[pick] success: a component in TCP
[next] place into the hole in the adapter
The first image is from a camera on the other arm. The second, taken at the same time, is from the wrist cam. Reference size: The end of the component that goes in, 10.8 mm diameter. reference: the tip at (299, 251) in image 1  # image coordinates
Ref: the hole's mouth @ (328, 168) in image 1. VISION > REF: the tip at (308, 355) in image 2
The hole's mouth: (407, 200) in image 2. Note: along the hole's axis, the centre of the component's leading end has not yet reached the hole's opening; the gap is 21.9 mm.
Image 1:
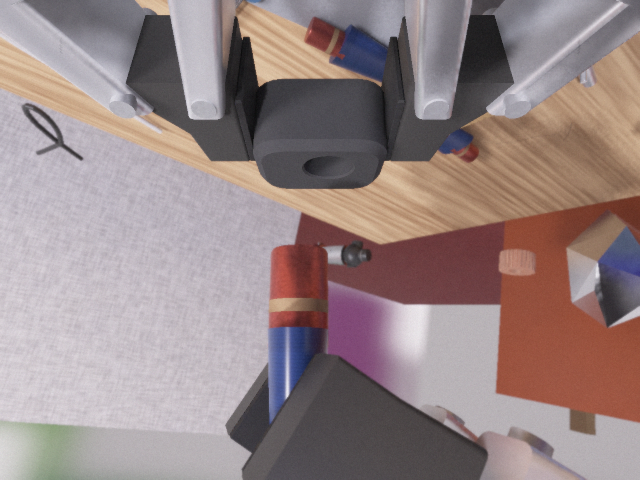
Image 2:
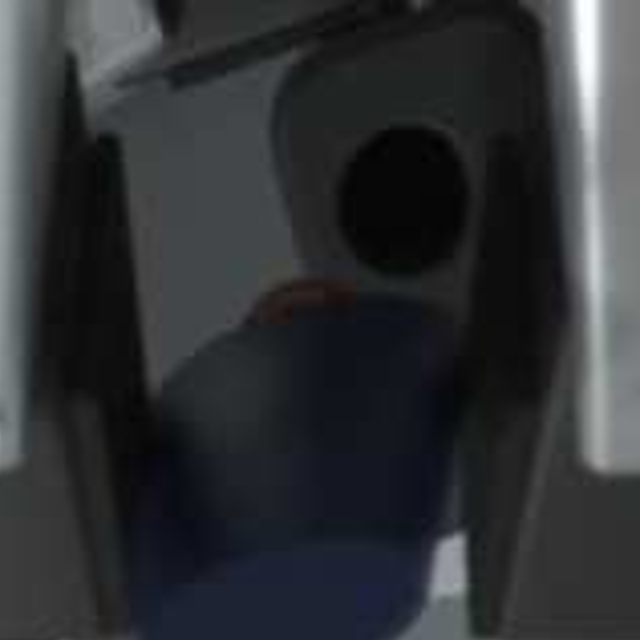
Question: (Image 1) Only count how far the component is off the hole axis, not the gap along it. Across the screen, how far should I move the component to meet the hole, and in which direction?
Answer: 6.0 mm to the right
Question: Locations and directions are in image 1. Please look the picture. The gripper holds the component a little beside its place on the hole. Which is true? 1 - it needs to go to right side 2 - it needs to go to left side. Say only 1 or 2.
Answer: 1
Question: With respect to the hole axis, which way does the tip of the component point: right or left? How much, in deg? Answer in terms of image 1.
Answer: 0 degrees
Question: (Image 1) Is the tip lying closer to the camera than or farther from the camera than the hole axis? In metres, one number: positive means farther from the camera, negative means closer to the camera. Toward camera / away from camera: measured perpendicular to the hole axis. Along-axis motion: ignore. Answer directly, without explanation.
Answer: -0.0101
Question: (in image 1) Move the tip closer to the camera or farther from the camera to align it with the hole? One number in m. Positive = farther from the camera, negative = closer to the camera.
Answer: 0.0101
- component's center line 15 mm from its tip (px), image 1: (298, 332)
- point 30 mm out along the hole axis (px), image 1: (329, 299)
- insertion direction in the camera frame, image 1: [0.00, -0.97, 0.26]
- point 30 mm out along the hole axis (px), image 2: (429, 239)
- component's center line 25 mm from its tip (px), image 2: (301, 427)
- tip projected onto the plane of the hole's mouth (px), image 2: (309, 312)
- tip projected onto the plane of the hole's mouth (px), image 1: (300, 146)
